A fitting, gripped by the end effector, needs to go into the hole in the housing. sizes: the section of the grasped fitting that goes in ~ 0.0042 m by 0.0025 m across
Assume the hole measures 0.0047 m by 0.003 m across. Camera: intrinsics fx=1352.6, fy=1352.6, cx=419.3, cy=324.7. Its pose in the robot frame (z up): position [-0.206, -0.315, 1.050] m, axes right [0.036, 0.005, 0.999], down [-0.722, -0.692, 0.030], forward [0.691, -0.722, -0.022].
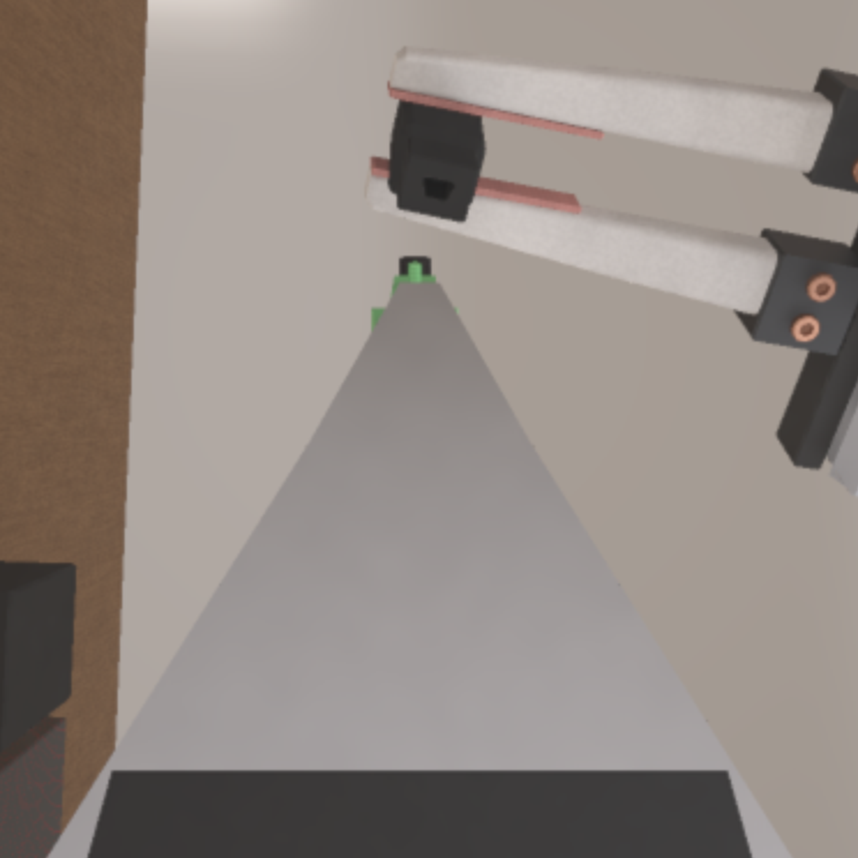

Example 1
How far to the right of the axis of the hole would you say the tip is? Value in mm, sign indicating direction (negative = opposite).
-3.3

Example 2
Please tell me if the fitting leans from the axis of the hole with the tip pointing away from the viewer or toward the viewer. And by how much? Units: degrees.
0°

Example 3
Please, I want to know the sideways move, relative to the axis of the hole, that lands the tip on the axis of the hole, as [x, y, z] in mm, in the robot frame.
[0.8, 1.9, 3.2]

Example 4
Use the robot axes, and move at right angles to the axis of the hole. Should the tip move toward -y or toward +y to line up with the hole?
+y

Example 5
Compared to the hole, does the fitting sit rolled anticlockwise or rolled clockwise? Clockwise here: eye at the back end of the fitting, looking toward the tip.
anticlockwise

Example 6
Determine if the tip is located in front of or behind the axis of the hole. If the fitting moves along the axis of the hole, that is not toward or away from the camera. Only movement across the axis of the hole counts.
behind

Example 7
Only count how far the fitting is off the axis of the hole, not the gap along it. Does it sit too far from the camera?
Yes.
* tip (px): (415, 263)
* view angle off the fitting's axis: 23°
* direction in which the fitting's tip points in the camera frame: [0.00, -0.43, 0.90]
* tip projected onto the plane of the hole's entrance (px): (415, 202)
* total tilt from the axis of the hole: 0°
